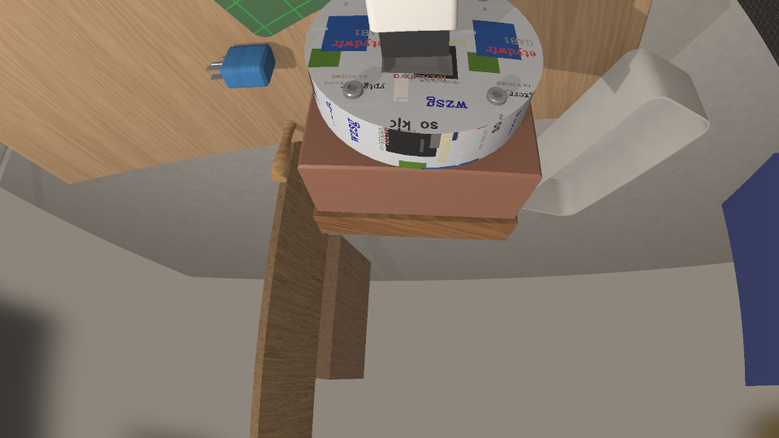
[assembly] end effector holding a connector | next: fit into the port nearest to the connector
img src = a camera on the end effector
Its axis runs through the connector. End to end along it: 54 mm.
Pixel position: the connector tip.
x=415, y=45
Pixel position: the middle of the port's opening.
x=417, y=57
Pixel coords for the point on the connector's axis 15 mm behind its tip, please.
x=413, y=9
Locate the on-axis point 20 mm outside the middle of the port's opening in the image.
x=419, y=14
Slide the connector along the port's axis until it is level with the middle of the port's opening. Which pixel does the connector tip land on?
x=415, y=53
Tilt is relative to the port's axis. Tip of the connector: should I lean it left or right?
Left.
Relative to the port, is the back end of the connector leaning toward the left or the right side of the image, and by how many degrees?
Toward the left side, 5 degrees
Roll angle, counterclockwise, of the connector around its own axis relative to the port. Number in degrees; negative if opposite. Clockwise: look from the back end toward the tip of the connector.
1
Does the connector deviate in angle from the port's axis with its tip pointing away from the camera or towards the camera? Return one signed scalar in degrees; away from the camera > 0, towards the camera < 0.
-6
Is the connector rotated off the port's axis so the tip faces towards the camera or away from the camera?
towards
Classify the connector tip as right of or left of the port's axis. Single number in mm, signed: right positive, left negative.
-1
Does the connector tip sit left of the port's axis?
yes
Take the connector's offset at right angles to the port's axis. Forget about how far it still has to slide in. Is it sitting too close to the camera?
No
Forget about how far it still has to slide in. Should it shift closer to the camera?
Yes
